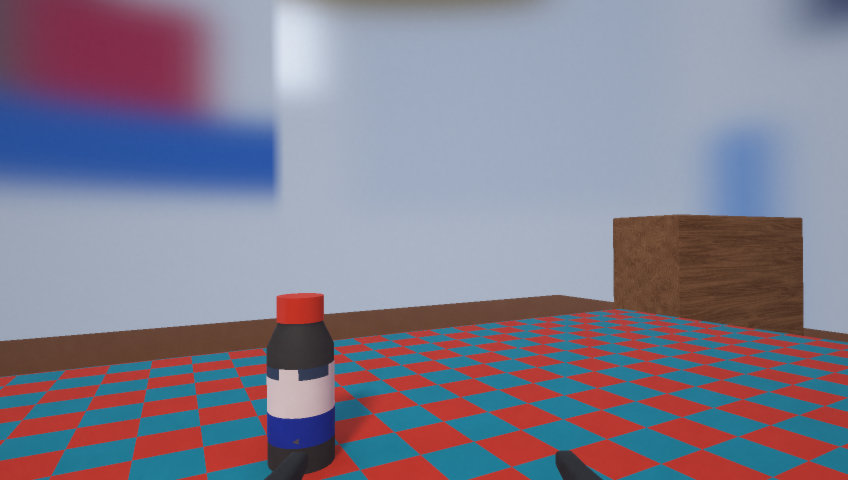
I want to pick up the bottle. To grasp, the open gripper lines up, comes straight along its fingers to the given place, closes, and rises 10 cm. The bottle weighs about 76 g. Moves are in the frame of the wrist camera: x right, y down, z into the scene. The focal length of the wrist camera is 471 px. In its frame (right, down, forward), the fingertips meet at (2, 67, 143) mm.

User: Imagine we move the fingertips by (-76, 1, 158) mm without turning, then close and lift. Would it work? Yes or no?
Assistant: Yes

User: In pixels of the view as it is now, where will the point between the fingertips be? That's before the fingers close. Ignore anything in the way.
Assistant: (309, 345)

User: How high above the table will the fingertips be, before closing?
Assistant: 66 mm
